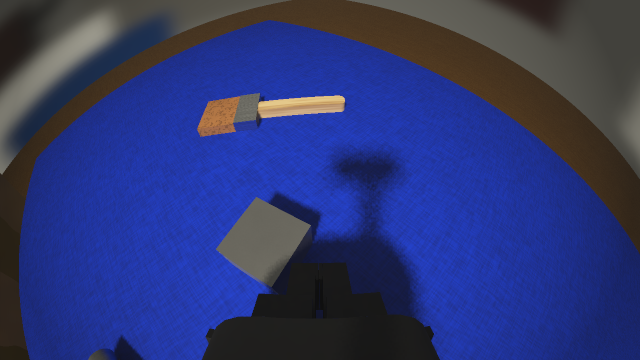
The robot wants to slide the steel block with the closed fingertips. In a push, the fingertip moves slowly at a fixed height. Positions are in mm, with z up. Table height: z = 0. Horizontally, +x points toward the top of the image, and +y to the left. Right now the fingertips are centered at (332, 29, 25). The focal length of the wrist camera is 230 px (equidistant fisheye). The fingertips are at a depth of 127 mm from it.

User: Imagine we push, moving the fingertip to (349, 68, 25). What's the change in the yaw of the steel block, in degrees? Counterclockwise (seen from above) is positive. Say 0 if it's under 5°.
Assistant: -44

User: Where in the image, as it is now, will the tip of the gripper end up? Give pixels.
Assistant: (257, 250)

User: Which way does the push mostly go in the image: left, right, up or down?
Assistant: left

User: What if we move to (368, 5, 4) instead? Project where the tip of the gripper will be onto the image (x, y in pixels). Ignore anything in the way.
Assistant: (352, 236)

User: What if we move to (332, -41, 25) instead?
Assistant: (429, 271)

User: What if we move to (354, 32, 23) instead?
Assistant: (314, 245)

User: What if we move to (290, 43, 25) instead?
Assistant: (293, 347)

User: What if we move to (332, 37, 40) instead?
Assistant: (304, 272)
